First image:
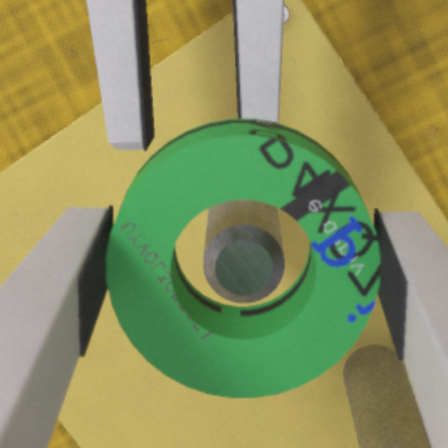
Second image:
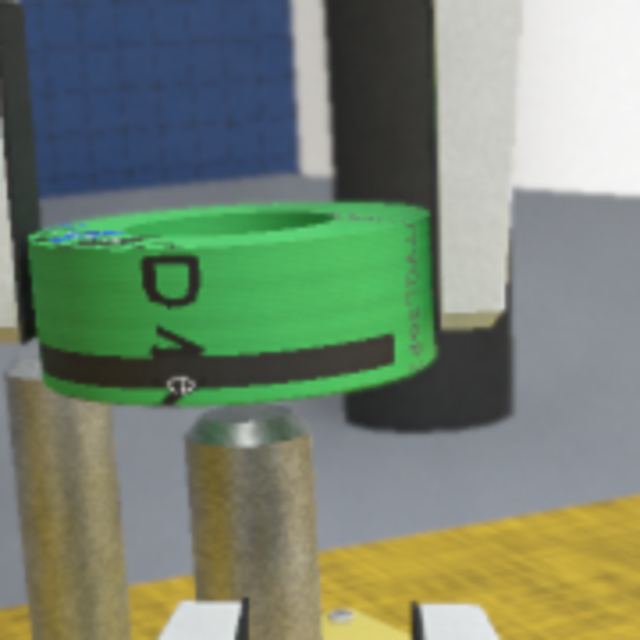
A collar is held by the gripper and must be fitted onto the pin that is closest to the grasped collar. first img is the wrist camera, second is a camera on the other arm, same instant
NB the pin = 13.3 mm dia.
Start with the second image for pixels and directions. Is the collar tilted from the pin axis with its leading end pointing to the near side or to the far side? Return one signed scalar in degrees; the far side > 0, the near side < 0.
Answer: -0.1

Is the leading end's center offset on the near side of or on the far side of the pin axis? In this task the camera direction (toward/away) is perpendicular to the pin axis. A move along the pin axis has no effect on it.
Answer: near side
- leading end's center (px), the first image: (242, 242)
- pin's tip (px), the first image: (243, 268)
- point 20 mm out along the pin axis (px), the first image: (244, 311)
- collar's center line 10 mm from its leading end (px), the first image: (243, 262)
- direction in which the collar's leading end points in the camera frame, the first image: [-0.01, -0.22, 0.97]
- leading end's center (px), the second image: (239, 365)
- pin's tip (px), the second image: (246, 412)
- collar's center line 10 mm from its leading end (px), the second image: (232, 264)
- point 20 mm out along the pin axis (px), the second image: (233, 217)
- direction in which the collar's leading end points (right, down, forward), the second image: [0.06, 0.96, 0.29]
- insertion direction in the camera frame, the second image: [0.05, 0.96, 0.29]
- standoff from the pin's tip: 6.1 mm
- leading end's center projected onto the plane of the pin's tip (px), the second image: (243, 425)
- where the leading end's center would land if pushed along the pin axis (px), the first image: (242, 231)

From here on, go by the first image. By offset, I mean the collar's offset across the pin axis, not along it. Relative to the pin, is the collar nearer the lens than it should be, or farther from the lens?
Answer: Nearer

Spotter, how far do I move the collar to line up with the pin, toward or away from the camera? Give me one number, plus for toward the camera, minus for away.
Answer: -6.1 mm
